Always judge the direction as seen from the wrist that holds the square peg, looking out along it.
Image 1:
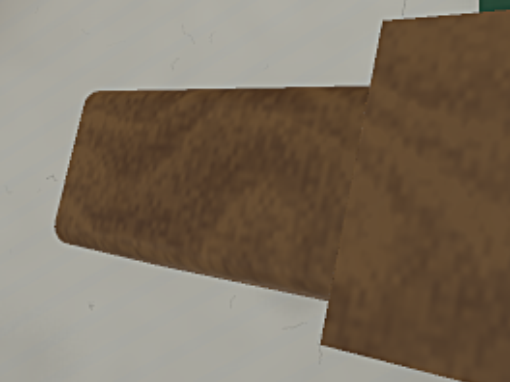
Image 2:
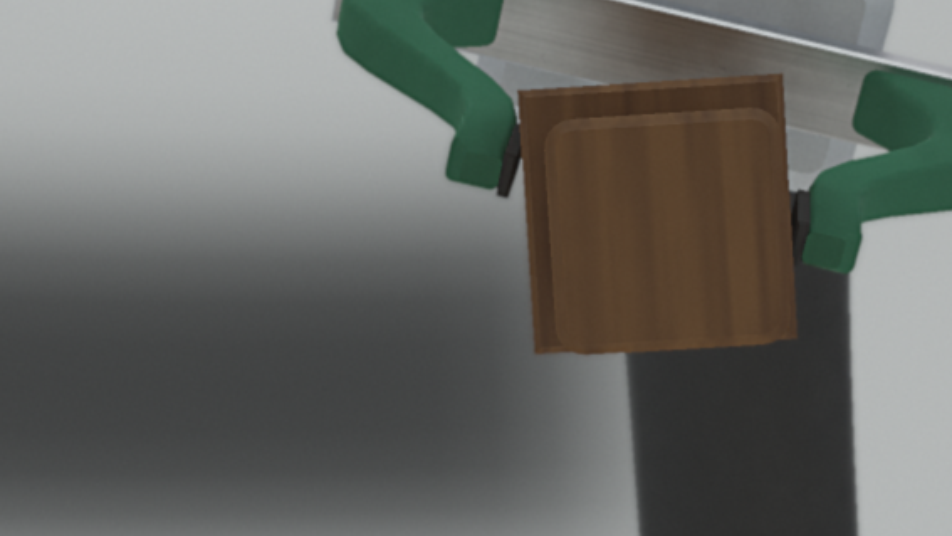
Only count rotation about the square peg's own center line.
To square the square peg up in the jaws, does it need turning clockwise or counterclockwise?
Counterclockwise
